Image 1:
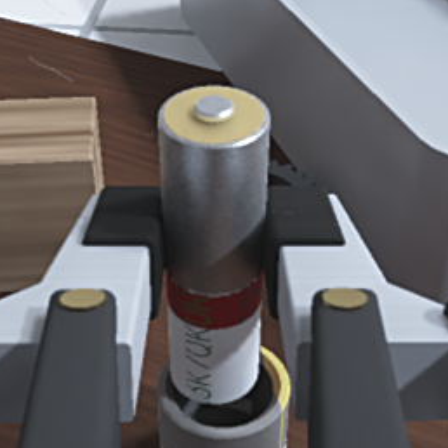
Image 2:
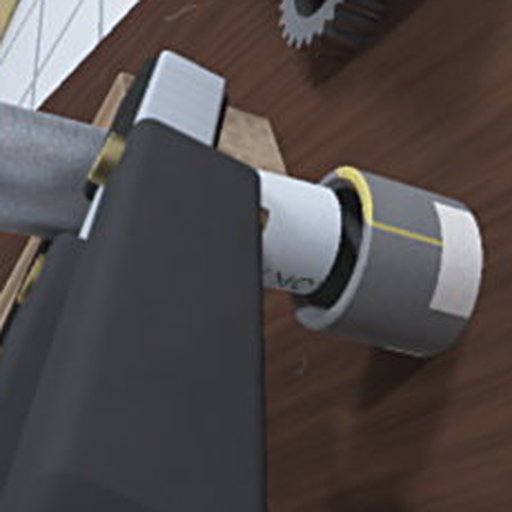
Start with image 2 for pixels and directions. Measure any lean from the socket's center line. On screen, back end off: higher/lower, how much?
Lower, 2°
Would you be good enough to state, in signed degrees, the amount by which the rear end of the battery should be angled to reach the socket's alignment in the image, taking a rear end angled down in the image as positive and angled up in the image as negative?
-2°
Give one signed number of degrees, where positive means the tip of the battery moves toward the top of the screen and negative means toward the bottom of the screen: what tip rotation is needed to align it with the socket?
-2
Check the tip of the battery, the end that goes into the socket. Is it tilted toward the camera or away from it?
Away from it
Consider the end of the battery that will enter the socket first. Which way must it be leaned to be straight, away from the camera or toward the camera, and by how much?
Toward the camera, 2°
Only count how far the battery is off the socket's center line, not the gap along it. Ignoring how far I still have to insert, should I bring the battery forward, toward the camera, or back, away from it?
I should bring it forward.
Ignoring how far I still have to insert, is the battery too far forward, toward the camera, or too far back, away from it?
It's too far back.
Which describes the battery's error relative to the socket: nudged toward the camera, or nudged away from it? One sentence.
It's nudged away from the camera.
